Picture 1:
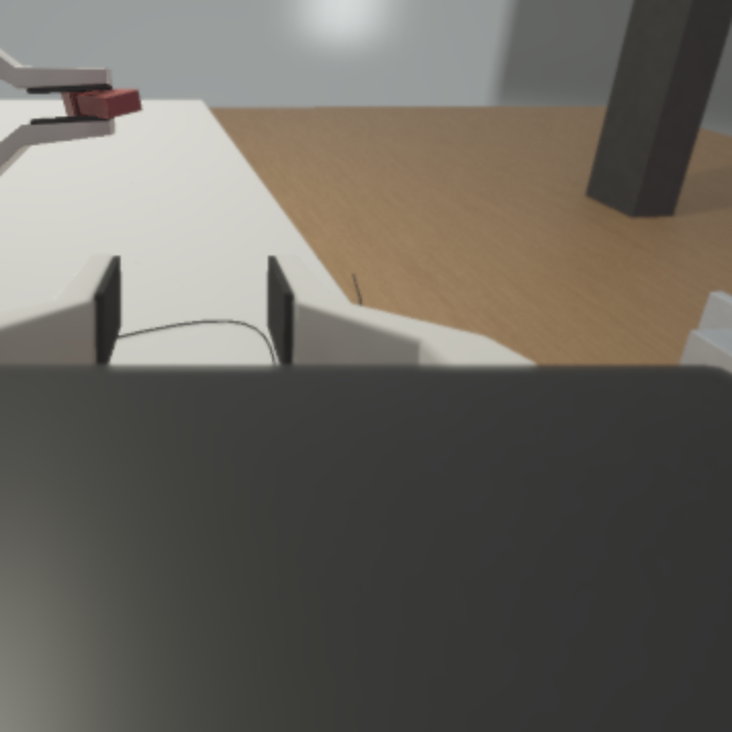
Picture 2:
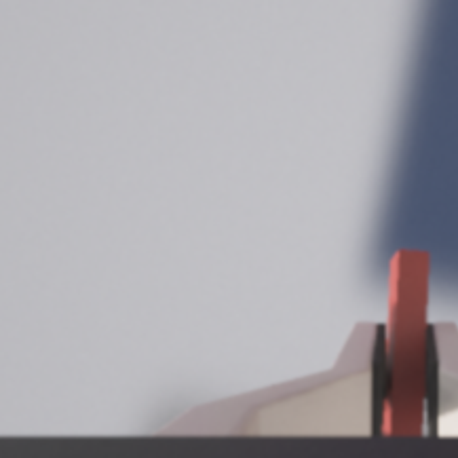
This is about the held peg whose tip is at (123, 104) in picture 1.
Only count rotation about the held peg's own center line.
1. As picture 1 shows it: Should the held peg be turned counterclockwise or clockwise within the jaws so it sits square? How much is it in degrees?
clockwise, 10 degrees
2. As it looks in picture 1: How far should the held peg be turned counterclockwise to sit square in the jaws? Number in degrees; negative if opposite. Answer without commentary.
-10
